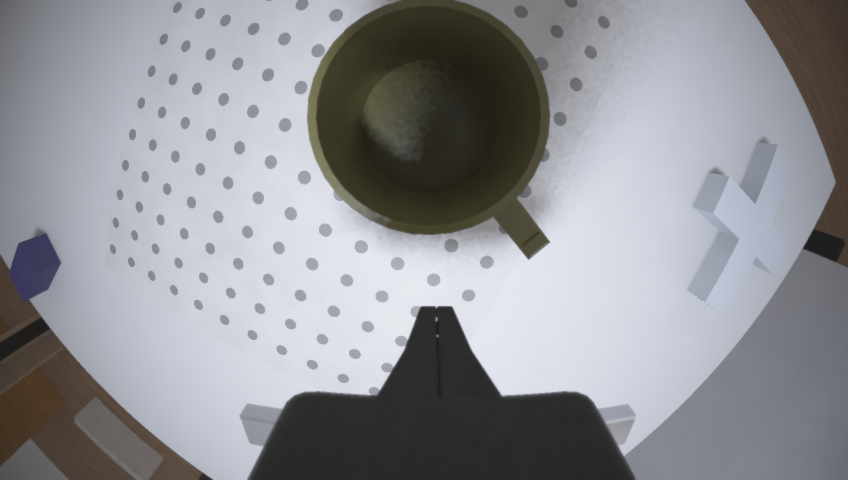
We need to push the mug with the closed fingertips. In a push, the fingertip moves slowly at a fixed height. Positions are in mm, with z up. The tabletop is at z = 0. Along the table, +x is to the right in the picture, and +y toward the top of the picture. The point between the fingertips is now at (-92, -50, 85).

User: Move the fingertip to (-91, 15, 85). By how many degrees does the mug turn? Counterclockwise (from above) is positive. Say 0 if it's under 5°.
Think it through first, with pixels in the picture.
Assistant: The push goes from (436, 310) to (440, 143).
In the picture, it goes mostly up.
The center of mass is at (436, 131). Projected to the push's height, it's at (438, 126).
The push's line passes through the center of mass.
Pushing up, through the center of mass, slides it with almost no turn.
Answer: 0
